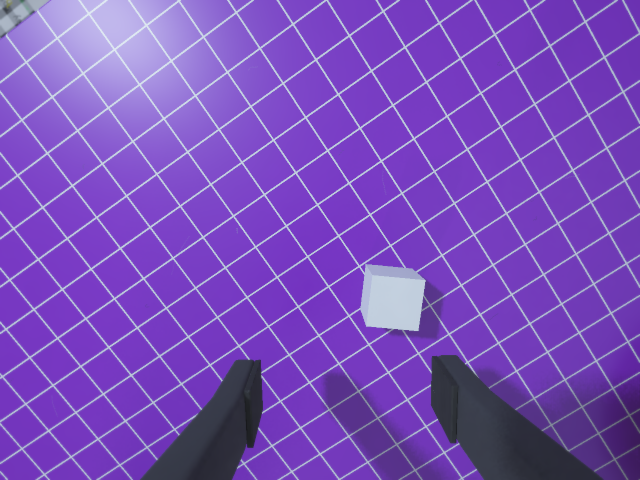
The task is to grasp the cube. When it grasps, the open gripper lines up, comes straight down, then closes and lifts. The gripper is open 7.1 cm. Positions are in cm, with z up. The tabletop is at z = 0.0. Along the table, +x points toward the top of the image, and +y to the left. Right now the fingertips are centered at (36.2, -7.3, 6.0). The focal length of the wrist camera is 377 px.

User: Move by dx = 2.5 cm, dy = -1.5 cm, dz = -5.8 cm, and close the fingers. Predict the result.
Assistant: It's held firmly, and lifts cleanly.
